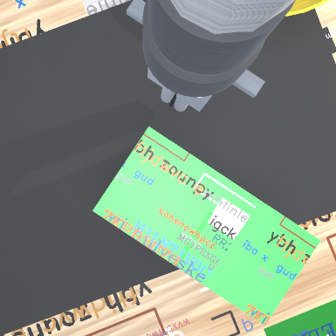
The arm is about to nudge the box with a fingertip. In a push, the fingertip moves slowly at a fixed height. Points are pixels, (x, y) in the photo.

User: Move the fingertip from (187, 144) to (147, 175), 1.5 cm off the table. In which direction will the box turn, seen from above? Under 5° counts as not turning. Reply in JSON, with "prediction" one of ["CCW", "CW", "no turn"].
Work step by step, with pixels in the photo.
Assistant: In the photo, it goes mostly left.
The center of mass is at (196, 219). Projected to the push's height, it's at (190, 215).
The push's line passes above the center of mass.
Pushing left, above the center of mass, turns it counterclockwise.
Answer: {"prediction": "CCW"}
